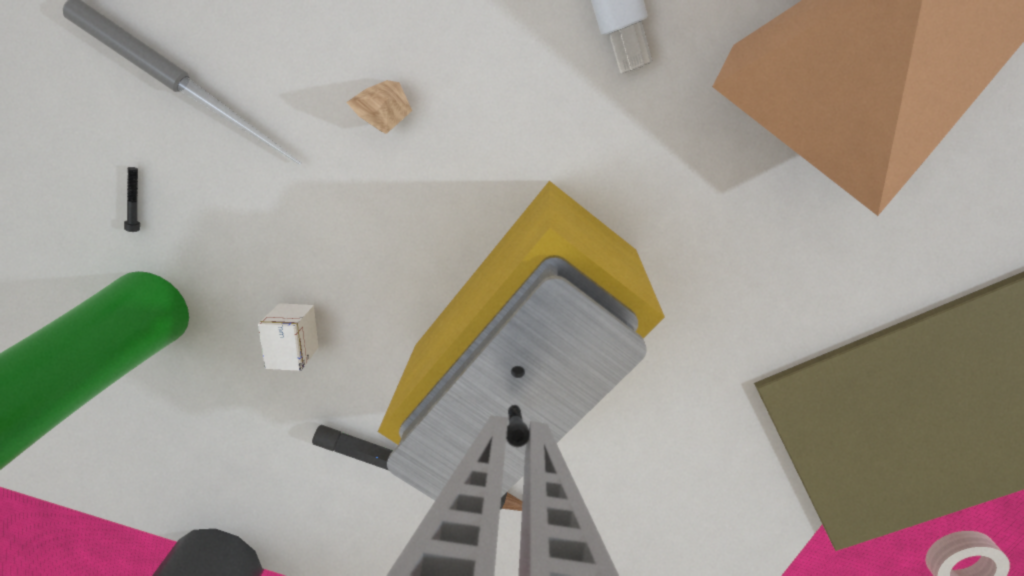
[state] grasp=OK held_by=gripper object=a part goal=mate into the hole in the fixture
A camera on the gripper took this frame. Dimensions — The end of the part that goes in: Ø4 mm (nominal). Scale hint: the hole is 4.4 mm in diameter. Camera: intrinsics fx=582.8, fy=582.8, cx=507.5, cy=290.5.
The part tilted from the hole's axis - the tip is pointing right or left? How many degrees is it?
3° left
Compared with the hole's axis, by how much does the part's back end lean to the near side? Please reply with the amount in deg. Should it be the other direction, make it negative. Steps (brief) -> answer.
If it were straight, the part would be seen about 35° from end-on
It's seen about 13° from end-on
Its back end leans 35 - 13 = 22° to the near side, so its tip points to the far side
Final answer: 22
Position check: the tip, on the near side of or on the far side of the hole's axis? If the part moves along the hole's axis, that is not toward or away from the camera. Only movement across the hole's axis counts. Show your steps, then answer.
Tip at [514, 411], hole at [517, 371]
Gap along the axis ≈ 6.4 mm
Pushed straight in, it lands at [515, 399]
Its miss has a component of 27.4 px to the far side
Scale that way ≈ 2.74 px/mm
Offset = 27.4 / 2.74 = 10.0 mm
Final answer: far side
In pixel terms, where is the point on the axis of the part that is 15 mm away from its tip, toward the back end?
[516, 422]
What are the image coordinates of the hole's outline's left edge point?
[510, 371]
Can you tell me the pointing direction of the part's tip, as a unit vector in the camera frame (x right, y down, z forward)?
[-0.02, -0.01, 1.00]
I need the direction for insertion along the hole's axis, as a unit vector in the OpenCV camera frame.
[0.06, -0.39, 0.92]
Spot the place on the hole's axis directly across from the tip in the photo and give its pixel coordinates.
[516, 383]
